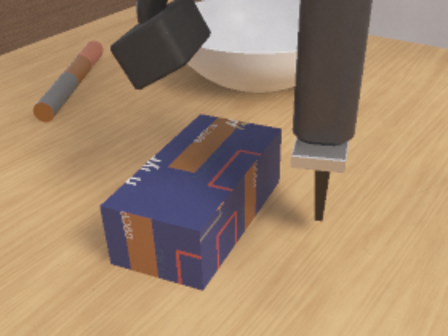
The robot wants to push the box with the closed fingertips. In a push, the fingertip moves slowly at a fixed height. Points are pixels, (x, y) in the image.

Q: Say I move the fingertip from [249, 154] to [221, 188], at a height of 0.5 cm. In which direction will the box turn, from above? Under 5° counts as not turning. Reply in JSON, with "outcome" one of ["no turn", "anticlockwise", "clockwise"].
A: {"outcome": "no turn"}
